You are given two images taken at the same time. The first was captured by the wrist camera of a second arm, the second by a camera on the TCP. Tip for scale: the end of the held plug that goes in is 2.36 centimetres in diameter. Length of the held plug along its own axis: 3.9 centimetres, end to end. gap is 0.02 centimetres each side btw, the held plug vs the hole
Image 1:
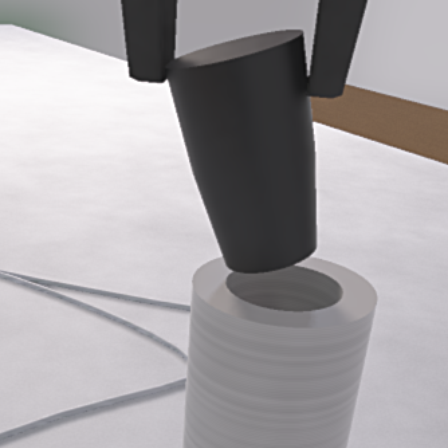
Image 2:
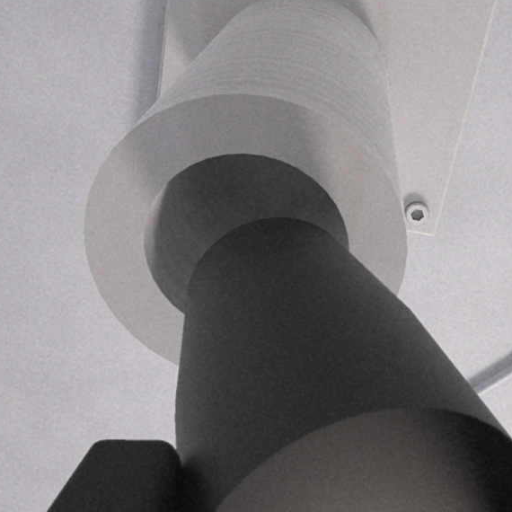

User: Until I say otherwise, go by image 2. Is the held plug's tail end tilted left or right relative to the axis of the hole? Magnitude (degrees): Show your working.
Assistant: Tip at (273, 295)
30 mm back along its center line: (341, 478)
If it were straight, that would be at (229, 498)
The difference has a component of 103.9 px right
At about 13.11 px/mm, that's 103.9 / 13.11 = 7.9 mm
Its tail end leans asin(7.9 / 30) = 15° that way, so its tip points left
Answer: right, 15°

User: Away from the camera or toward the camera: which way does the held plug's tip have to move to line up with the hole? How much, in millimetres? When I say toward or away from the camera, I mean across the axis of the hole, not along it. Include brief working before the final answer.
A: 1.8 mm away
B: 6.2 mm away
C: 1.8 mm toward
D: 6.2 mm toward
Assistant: Image 2: tip at (273, 295), hole at (247, 249)
Image 1: tip at (270, 253), hole at (284, 285)
Let g be the gap along the axis, d the offset away from image 2's camera, and s the offset to the right in image 2
s ≈ 4.2 mm
In image 2 it looks 4.0 mm out along the axis: 0.47 g + 0.88 d - 0.04 s = 4.0
In image 1 it looks 6.1 mm out along the axis: 0.92 g + 0.38 d + 0.1 s = 6.1
Solving: g = 5.4 mm, d = 1.8 mm
Answer: C

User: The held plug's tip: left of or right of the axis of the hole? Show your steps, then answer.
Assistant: Tip at (273, 295), hole at (247, 249)
Gap along the axis ≈ 5.5 mm
Pushed straight in, it lands at (278, 271)
Its miss has a component of 35.7 px right
Scale that way ≈ 8.57 px/mm
Offset = 35.7 / 8.57 = 4.2 mm
Answer: right

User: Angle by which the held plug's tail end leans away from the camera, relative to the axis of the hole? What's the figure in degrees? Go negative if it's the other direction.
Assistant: -6
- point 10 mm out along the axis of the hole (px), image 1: (290, 238)
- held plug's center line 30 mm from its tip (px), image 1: (242, 99)
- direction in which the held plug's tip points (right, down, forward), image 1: [0.23, 0.82, 0.52]
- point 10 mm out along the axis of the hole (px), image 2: (233, 293)
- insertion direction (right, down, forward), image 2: [-0.02, -0.38, 0.92]
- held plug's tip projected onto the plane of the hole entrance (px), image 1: (267, 278)
